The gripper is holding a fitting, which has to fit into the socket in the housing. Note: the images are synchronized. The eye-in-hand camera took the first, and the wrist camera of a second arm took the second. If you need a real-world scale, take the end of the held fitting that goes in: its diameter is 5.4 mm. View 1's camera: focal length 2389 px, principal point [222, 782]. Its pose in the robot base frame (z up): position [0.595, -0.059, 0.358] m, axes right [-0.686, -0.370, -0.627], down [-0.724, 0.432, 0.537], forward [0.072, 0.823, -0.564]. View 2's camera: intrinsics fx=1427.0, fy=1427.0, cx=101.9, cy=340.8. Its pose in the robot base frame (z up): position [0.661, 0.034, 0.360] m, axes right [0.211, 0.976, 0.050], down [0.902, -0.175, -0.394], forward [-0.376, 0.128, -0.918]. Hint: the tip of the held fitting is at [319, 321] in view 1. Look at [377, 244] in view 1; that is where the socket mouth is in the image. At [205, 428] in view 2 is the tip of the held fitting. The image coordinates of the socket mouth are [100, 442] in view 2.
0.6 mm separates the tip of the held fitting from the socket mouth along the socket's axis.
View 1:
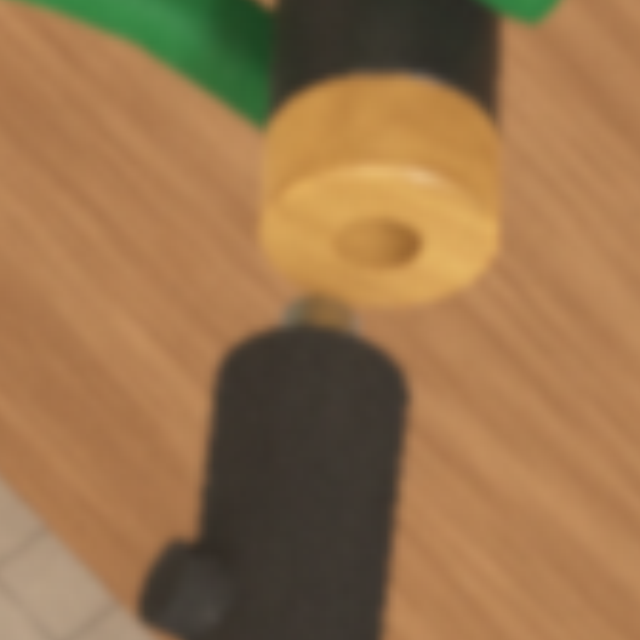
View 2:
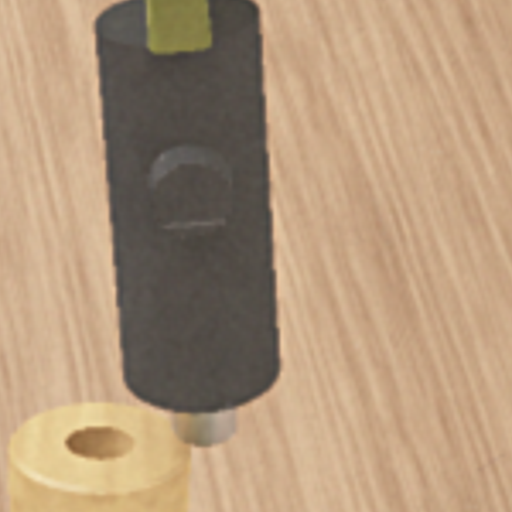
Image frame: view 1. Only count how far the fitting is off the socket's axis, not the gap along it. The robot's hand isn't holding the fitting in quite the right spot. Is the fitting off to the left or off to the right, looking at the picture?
It's off to the left.
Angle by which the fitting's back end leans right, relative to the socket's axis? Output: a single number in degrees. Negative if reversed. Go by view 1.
-3
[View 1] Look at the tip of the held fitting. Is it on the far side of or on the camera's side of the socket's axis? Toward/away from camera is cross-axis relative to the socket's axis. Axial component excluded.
Far side
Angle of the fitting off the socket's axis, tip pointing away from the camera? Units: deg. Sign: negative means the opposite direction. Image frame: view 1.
9
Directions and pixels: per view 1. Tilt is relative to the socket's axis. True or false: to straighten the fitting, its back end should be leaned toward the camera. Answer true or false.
false
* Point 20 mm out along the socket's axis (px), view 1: [366, 525]
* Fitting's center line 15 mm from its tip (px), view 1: [299, 500]
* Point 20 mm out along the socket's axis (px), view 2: [103, 213]
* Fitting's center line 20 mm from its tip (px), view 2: [190, 215]
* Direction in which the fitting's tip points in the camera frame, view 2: [0.09, 0.84, 0.53]
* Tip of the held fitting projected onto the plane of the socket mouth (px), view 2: [205, 434]
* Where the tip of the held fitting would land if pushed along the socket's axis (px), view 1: [320, 313]
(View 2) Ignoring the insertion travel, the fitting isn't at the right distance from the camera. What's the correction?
Bring it closer to the camera.
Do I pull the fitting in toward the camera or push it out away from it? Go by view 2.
Pull it in toward the camera, 2.1 mm.
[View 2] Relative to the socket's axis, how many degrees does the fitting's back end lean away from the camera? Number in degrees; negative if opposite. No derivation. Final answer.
-8
